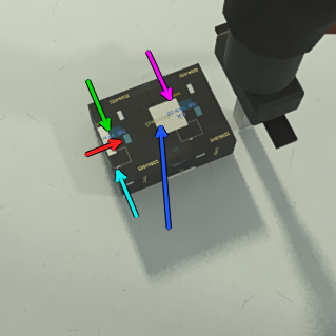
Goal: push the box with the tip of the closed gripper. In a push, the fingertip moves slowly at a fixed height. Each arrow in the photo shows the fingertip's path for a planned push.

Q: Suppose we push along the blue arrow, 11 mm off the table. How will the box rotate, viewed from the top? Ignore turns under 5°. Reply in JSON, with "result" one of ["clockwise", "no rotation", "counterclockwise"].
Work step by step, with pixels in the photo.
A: The push goes from (168, 227) to (160, 127).
In the photo, it goes mostly up.
The center of mass is at (161, 129).
The push's line passes through the center of mass.
Pushing up, through the center of mass, slides it with almost no turn.
Answer: {"result": "no rotation"}
